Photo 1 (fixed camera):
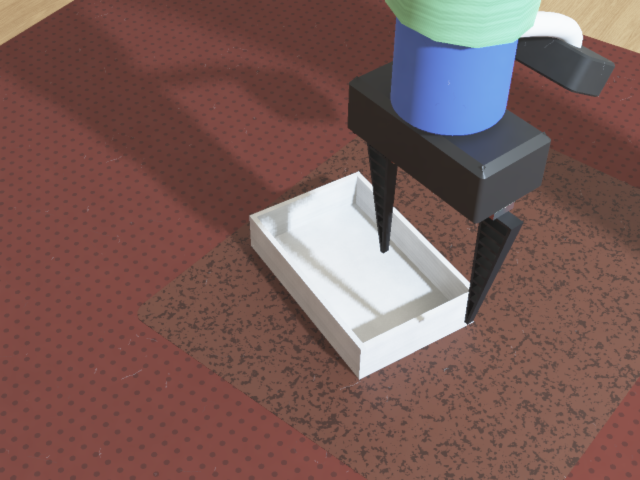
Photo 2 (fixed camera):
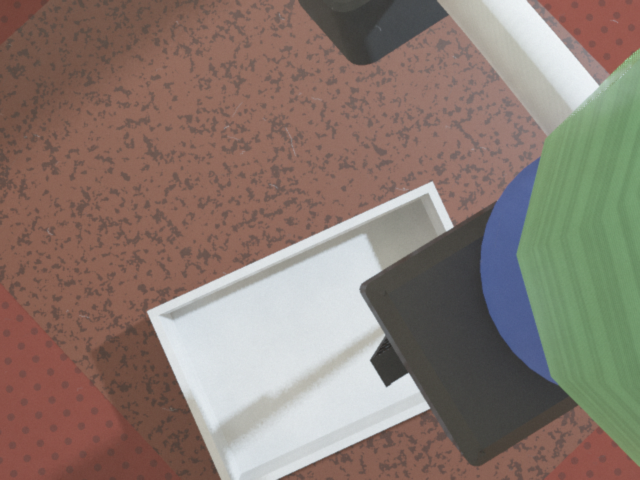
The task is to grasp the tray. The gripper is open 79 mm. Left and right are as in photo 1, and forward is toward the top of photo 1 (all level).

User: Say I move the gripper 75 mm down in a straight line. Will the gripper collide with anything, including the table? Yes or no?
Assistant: Yes
